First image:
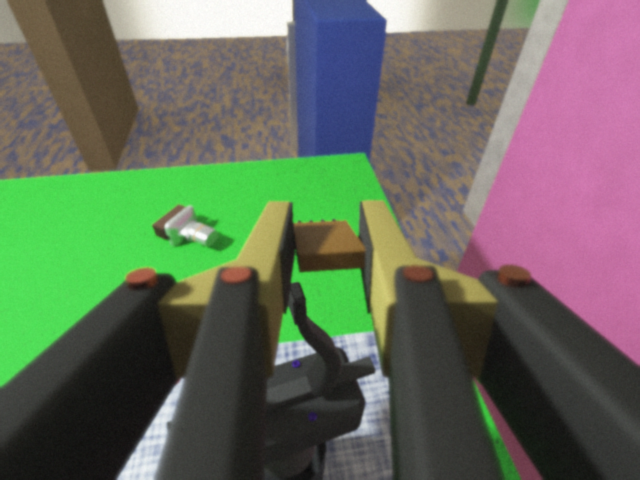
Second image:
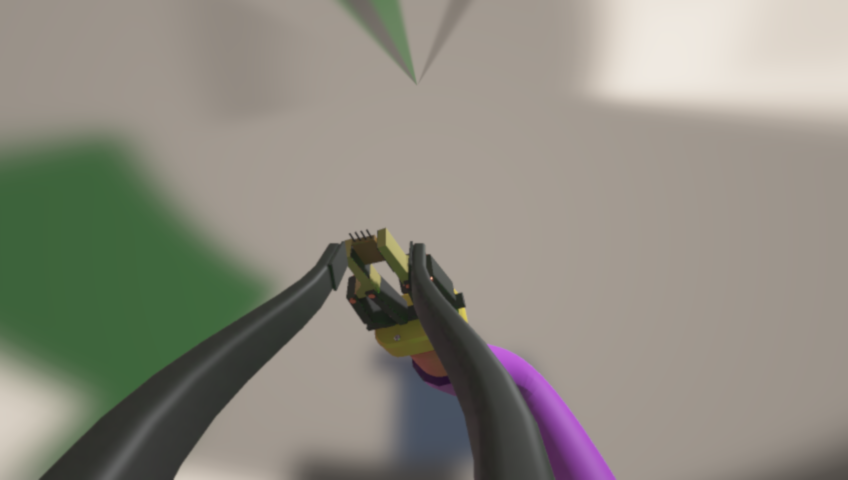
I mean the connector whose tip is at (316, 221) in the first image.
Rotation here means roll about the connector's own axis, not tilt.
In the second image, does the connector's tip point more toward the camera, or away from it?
toward

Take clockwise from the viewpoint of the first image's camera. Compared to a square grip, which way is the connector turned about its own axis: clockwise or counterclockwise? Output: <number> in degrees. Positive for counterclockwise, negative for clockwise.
1

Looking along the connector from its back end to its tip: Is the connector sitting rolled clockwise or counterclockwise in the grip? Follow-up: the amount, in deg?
1° counterclockwise
